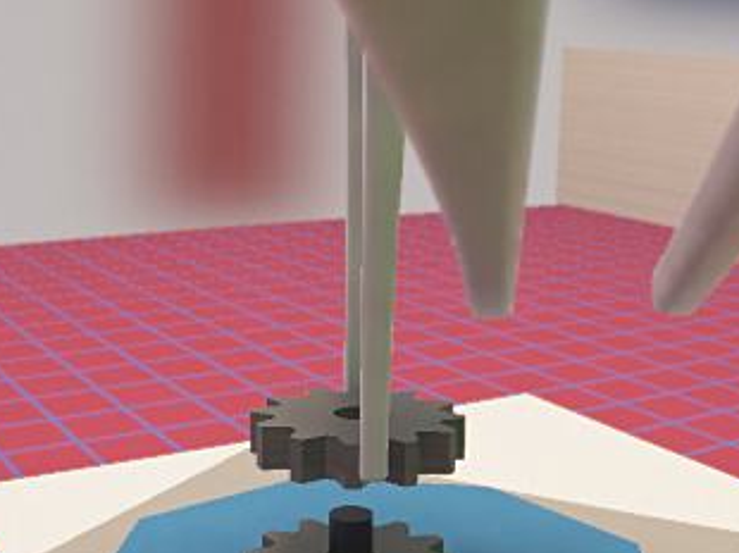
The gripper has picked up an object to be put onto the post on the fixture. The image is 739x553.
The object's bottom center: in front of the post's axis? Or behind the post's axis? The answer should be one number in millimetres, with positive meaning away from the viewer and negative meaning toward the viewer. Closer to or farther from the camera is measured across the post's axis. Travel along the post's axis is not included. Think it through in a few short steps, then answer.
Bottom at (357, 454), post at (351, 513)
Gap along the axis ≈ 15.8 mm
Pushed straight on, it lands at (356, 508)
Its miss has a component of 5.1 px away from the viewer
Scale that way ≈ 1.38 px/mm
Offset = 5.1 / 1.38 = 3.7 mm
Answer: 3.7
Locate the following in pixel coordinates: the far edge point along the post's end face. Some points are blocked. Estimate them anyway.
(351, 505)
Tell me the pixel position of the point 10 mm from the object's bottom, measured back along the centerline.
(358, 419)
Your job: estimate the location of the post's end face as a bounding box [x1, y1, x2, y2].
[329, 505, 373, 522]
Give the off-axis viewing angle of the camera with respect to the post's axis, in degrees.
68°
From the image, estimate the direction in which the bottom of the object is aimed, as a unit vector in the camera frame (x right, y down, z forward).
[-0.04, 0.98, 0.19]
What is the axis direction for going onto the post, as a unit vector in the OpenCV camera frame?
[-0.04, 0.97, 0.23]
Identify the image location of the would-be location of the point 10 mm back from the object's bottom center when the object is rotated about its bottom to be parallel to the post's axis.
(358, 419)
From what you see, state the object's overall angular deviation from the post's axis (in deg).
2°
